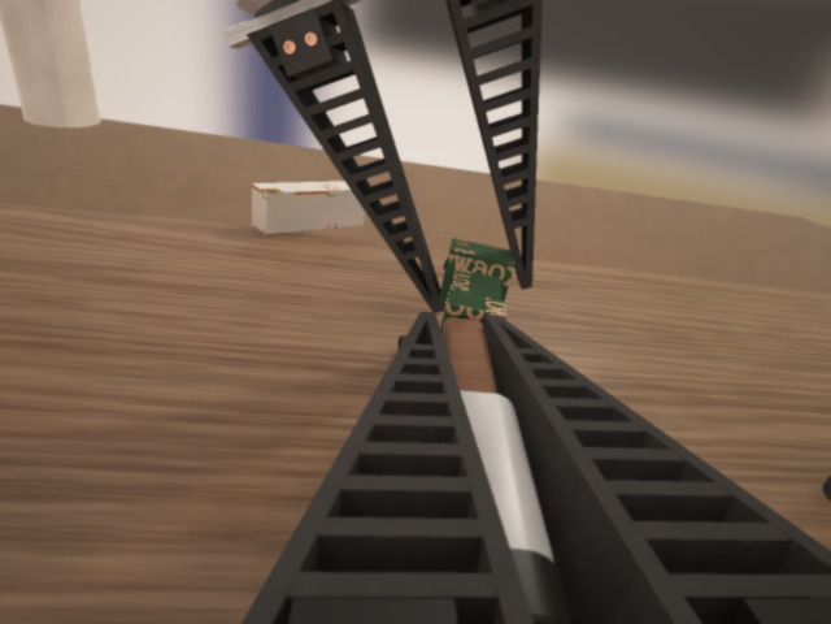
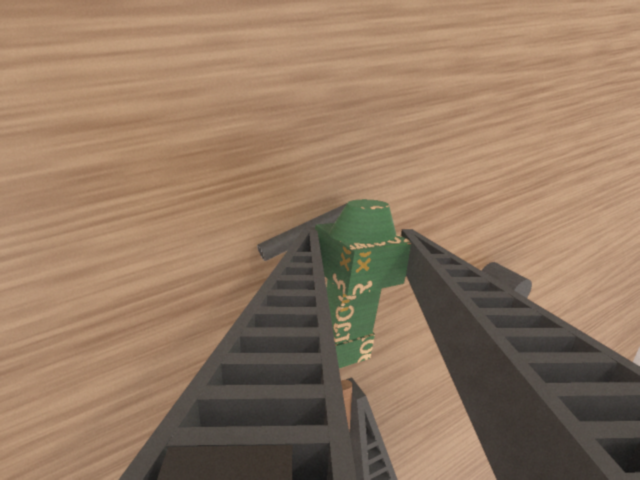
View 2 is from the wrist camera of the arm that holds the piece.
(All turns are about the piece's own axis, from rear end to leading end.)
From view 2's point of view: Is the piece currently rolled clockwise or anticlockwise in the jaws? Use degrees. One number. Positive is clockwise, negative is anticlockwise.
-28

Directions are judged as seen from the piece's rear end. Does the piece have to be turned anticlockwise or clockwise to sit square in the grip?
Clockwise
